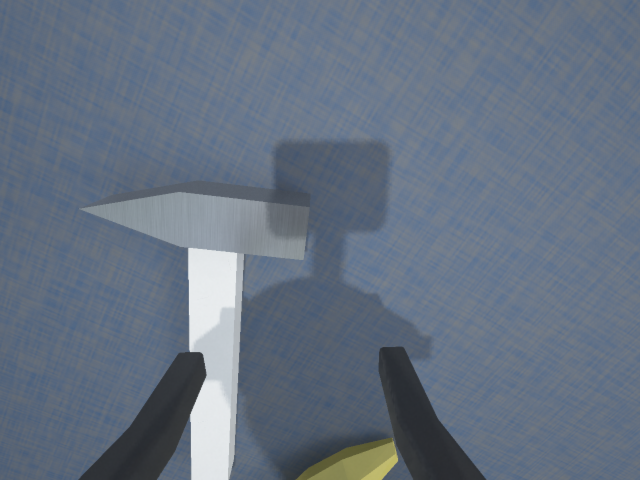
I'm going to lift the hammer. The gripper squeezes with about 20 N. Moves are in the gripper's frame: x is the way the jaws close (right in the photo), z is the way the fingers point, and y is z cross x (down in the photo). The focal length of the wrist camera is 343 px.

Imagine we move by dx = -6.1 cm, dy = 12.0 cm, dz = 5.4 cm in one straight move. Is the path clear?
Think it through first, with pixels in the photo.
Path of the gripper's tip: (291, 362) to (206, 465)
Height above the table: 6.4 cm to 1.0 cm
Nothing is in the way.
Answer: Yes.

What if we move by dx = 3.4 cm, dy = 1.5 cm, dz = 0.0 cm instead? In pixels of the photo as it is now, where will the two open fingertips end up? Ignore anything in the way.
(311, 399) and (476, 394)
